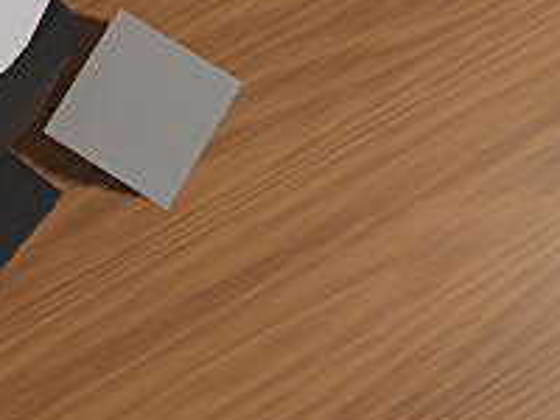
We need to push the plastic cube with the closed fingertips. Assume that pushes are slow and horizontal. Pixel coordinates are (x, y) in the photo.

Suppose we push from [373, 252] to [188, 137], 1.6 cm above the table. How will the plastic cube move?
It slides along with almost no turn.
